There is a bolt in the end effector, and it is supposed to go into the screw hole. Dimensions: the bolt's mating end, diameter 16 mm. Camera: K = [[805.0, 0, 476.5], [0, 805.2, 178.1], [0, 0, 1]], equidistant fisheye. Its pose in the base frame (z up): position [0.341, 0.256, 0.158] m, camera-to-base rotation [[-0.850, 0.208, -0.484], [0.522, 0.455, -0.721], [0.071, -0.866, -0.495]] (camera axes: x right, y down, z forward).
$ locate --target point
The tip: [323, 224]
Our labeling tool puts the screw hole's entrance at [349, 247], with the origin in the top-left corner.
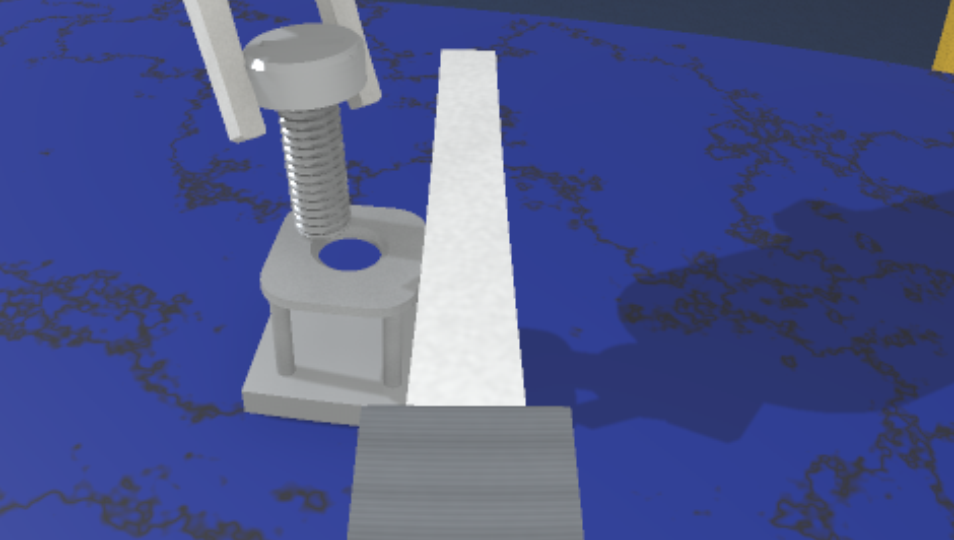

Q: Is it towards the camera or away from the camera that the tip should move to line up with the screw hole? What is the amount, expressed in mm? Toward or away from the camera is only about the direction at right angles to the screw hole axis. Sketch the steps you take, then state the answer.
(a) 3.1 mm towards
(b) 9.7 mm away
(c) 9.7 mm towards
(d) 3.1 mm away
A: Tip at [323, 224], screw hole at [349, 247]
Gap along the axis ≈ 1.3 mm
Pushed straight in, it lands at [323, 228]
Its miss has a component of 20.3 px away from the camera
Scale that way ≈ 2.1 px/mm
Offset = 20.3 / 2.1 = 9.7 mm
Final answer: c
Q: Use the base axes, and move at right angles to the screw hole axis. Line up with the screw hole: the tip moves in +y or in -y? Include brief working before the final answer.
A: Move right ≈ 6.8 mm, along [-0.93, 0.38, 0.00]
Move away from the camera ≈ -9.6 mm, along [-0.38, -0.93, 0.00]
y: 6.8 × 0.38 + -9.6 × -0.93 = 11.5 mm
Final answer: +y
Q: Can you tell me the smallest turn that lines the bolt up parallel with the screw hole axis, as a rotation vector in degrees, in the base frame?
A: [-2, -4, 0]
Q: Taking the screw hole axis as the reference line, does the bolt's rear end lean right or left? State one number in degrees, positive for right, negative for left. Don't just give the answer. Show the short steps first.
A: Tip at [323, 224]
50 mm back along its center line: [302, 51]
If it were straight, that would be at [319, 50]
The difference has a component of 17.1 px left
At about 4.1 px/mm, that's 17.1 / 4.1 = 4.2 mm
Its rear end leans asin(4.2 / 50) = 5° that way, so its tip points right
Final answer: -5
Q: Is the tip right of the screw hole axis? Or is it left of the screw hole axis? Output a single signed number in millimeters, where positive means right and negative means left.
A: -6.8
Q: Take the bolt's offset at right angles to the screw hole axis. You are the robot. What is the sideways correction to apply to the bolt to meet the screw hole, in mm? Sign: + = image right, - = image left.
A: +6.8 mm
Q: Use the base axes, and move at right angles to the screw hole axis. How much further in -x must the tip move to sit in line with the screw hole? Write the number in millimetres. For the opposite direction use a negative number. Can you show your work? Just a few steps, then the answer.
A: Move right ≈ 6.8 mm, along [-0.93, 0.38, 0.00]
Move away from the camera ≈ -9.6 mm, along [-0.38, -0.93, 0.00]
x: 6.8 × -0.93 + -9.6 × -0.38 = -2.7 mm
Final answer: 2.7
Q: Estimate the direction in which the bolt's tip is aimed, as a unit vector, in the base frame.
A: [-0.08, 0.03, -1.00]
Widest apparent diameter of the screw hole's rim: 64 px
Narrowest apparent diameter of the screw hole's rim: 36 px
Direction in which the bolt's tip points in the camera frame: [0.01, 0.86, 0.51]
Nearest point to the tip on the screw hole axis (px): [349, 243]
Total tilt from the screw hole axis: 5 degrees
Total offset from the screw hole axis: 11.8 mm
